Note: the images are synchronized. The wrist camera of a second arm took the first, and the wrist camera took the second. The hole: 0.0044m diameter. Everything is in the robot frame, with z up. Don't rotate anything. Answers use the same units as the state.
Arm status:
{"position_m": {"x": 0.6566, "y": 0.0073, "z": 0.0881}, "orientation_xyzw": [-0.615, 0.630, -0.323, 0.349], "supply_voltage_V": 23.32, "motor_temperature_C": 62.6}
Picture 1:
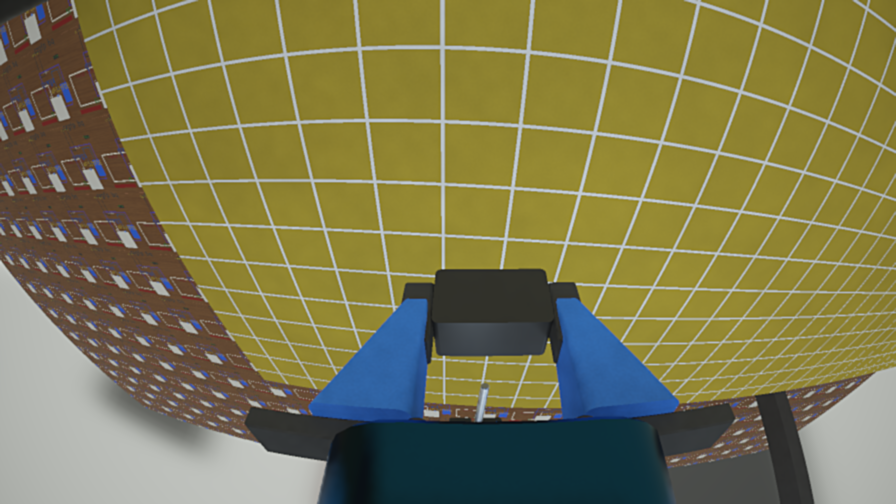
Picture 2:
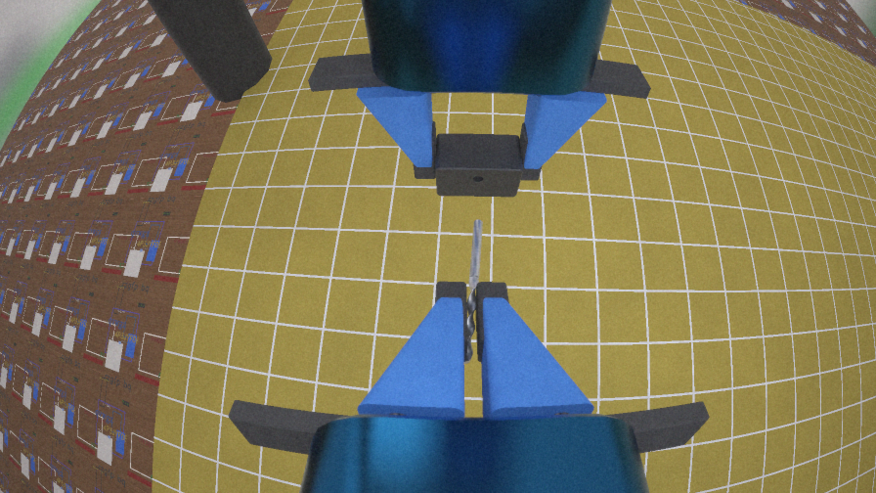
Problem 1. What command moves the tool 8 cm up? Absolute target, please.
{"x": 0.6566, "y": 0.0073, "z": 0.1681}
